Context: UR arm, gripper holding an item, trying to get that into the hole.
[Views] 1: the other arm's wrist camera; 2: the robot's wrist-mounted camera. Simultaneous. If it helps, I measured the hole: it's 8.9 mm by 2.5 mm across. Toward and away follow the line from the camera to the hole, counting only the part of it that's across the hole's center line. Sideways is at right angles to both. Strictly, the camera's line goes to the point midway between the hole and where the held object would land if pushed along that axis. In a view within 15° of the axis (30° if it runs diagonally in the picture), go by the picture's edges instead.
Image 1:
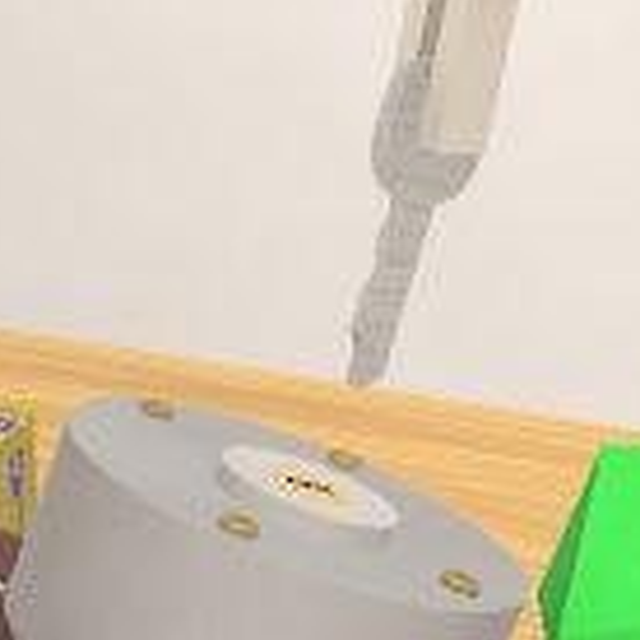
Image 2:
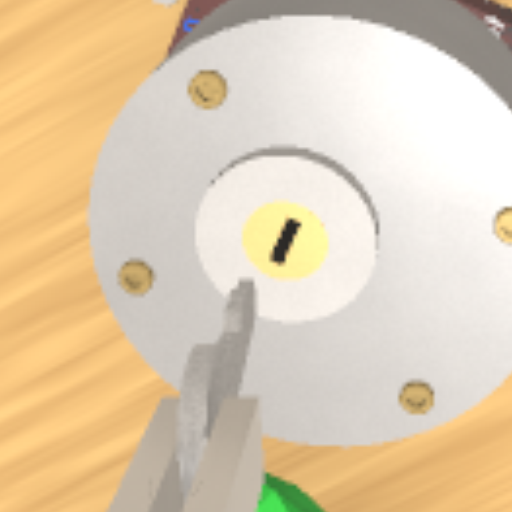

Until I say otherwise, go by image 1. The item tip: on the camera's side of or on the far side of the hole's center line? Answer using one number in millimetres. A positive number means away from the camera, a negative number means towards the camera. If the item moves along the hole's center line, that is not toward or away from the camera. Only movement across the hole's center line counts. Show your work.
Image 1: tip at x=355, y=386, hole at x=309, y=485
Image 2: tip at x=247, y=286, hole at x=284, y=241
Let g be the gap along the axis, d the offset away from image 1's camera, and s the offset to the right in image 1
s ≈ 1.1 mm
In image 1 it looks 17.7 mm out along the axis: 0.97 g + 0.25 d = 17.7
In image 2 it looks -2.7 mm across the axis (right is positive): 0.89 d - 0.45 s = -2.7
Solving: g = 18.9 mm, d = -2.5 mm
Answer: -2.5
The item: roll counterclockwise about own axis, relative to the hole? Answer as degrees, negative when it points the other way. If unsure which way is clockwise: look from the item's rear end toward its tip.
25
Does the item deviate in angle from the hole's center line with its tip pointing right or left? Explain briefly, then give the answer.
Tip at x=355, y=386
30 mm back along its center line: x=409, y=207
If it were straight, that would be at x=424, y=212
The difference has a component of 15.6 px left
At about 6.42 px/mm, that's 15.6 / 6.42 = 2.4 mm
Its rear end leans asin(2.4 / 30) = 5° that way, so its tip points right
Answer: Right
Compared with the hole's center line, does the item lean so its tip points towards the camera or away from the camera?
Towards
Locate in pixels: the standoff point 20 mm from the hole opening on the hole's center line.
x=352, y=375
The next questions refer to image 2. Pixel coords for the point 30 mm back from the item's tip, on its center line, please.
x=222, y=388
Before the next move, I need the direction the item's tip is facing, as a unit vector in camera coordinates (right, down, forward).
[-0.02, -0.51, 0.86]
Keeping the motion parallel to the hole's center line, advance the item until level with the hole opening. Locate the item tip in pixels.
x=270, y=234
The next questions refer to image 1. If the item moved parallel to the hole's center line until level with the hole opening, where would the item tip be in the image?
x=314, y=491
